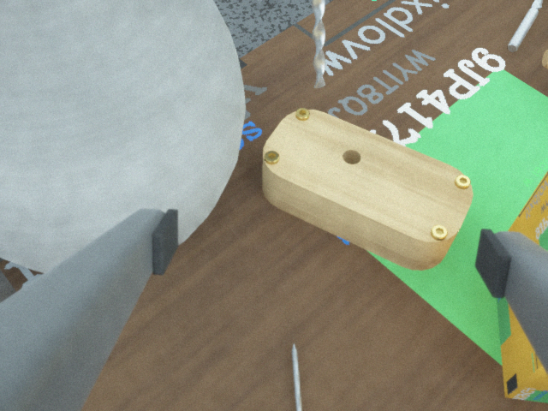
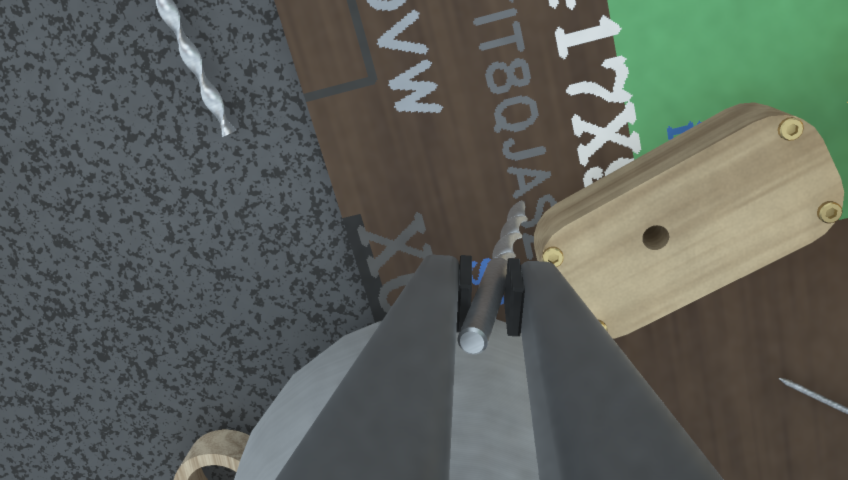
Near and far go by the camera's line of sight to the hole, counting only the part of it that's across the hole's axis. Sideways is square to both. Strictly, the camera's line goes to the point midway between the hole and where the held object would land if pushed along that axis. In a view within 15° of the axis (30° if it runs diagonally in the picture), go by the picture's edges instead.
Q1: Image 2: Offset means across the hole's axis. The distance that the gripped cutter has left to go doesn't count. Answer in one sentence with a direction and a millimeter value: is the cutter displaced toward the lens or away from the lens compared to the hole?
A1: It is displaced 22 mm toward the lens.
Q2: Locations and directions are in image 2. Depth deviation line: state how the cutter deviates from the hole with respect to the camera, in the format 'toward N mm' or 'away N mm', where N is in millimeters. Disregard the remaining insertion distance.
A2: toward 22 mm
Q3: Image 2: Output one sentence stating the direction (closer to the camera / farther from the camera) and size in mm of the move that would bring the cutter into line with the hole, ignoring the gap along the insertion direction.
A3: Move it 22 mm farther from the camera.
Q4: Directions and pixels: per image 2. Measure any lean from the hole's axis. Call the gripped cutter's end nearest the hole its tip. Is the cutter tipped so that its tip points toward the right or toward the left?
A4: Its tip points toward the right.
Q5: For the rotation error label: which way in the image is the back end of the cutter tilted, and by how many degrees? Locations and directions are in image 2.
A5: Left, 9°
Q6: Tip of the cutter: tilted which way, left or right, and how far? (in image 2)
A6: 9° to the right
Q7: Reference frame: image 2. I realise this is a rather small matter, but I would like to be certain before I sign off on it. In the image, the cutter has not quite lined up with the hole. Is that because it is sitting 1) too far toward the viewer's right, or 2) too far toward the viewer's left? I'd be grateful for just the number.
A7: 2
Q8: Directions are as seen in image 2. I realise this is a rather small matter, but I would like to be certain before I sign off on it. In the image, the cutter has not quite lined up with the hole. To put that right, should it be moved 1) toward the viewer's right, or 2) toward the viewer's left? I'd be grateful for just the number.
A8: 1
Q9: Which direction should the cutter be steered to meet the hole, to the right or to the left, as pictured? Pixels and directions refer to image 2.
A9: It should be steered to the right.
